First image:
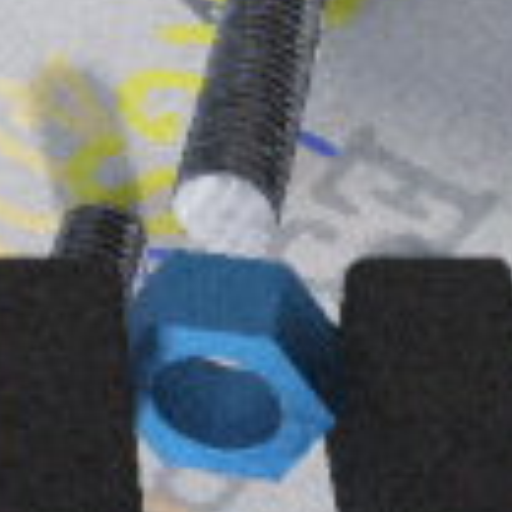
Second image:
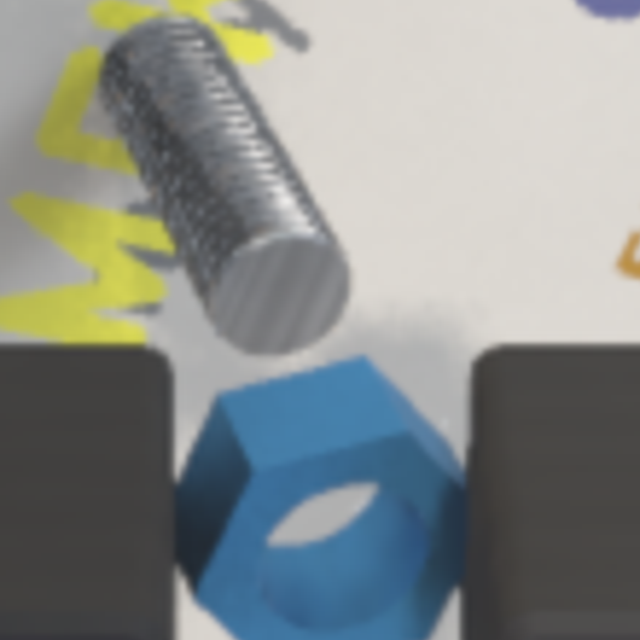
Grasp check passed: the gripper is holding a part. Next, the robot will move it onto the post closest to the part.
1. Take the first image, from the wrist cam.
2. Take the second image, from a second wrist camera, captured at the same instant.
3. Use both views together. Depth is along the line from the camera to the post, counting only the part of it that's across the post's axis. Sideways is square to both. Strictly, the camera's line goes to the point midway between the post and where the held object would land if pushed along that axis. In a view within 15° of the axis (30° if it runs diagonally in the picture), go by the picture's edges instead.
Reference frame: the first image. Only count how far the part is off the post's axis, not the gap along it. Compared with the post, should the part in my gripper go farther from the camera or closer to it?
It should go farther from the camera.

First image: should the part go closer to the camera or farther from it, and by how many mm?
farther from the camera, 2 mm

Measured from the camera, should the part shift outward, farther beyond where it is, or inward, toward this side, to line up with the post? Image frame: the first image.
Outward

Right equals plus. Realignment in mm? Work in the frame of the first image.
-2 mm

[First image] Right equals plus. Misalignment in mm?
2 mm
